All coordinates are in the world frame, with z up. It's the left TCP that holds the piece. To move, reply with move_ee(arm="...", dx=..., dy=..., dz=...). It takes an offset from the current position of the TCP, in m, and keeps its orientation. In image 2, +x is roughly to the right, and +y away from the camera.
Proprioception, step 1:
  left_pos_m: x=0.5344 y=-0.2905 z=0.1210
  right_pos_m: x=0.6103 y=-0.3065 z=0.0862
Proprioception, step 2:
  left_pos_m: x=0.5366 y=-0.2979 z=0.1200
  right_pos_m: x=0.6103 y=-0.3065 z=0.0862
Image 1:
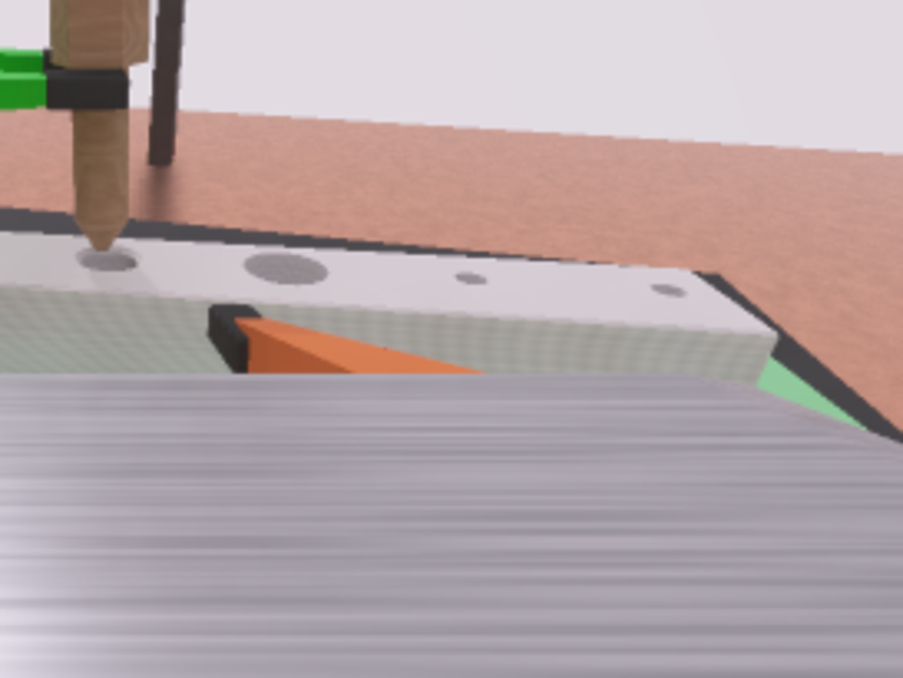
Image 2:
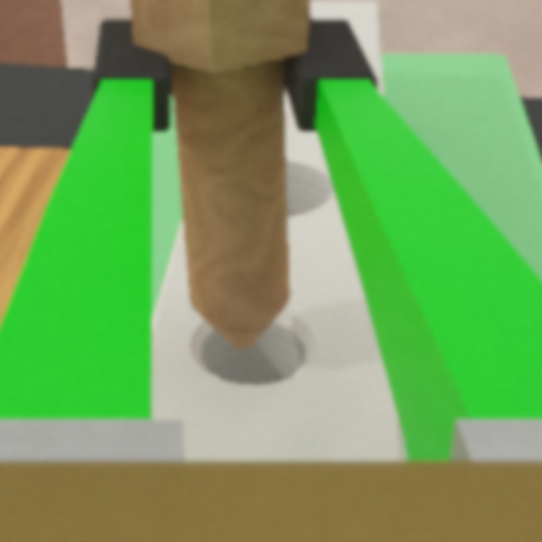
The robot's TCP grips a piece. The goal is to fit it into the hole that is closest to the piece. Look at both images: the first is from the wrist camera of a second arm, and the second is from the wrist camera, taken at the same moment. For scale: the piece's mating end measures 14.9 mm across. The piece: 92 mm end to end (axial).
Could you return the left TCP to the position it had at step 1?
move_ee(arm="left", dx=-0.0022, dy=0.0074, dz=0.0010)
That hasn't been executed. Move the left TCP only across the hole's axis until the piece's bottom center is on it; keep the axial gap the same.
move_ee(arm="left", dx=0.0014, dy=0.0022, dz=0.0000)
